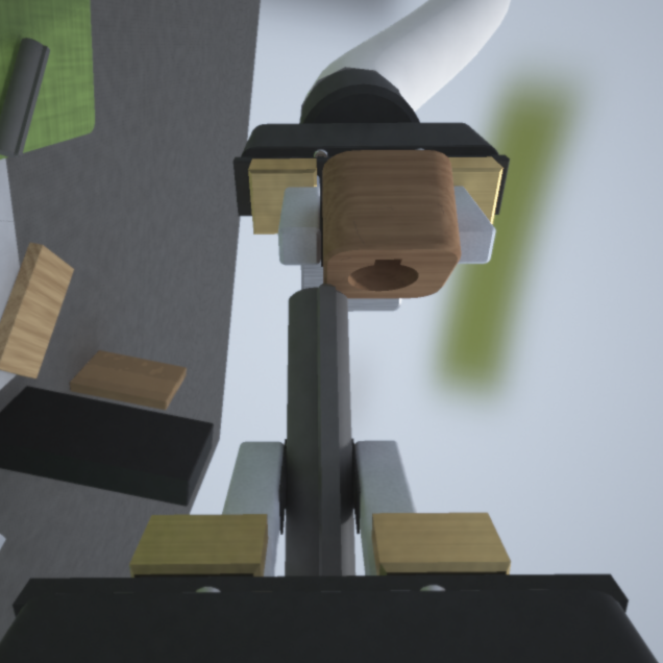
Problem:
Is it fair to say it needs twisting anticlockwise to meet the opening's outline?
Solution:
Yes

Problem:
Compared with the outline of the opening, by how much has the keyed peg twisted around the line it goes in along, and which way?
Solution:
Clockwise, 13°.

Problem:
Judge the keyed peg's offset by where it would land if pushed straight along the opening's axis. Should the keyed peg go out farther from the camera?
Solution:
No

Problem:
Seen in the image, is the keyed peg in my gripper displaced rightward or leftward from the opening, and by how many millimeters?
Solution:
Leftward, 17.6 mm
